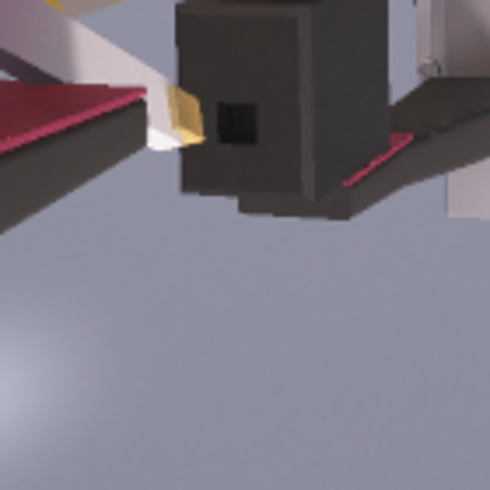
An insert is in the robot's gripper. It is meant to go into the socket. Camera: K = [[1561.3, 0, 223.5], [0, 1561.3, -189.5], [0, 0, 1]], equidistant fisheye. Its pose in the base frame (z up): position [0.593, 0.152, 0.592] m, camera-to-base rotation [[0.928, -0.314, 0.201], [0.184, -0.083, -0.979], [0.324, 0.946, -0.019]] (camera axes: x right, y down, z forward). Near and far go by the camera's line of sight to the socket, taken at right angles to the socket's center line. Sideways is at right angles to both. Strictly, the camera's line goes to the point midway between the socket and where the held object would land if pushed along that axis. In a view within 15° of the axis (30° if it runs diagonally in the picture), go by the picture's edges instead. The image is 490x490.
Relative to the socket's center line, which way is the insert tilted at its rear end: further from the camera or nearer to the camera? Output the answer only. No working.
Nearer
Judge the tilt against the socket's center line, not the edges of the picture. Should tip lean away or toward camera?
toward
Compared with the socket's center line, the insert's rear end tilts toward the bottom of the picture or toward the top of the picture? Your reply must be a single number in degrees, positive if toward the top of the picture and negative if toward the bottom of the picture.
+19
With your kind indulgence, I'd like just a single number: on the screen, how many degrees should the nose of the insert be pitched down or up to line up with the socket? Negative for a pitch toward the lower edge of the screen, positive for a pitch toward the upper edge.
+19°
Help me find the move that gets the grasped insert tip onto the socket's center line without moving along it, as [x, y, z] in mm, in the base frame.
[-1.2, -0.4, 3.0]
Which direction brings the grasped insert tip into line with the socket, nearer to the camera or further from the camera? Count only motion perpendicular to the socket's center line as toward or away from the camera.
Further
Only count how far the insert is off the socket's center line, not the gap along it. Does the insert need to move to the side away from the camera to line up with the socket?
Yes
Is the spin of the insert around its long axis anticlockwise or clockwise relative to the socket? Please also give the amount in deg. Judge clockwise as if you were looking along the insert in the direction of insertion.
17° anticlockwise
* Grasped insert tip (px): [182, 125]
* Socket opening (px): [237, 123]
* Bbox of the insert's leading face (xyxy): [159, 100, 205, 150]
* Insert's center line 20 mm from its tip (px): [113, 87]
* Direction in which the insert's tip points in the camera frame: [0.34, 0.38, 0.86]
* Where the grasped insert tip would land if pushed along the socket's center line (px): [238, 99]
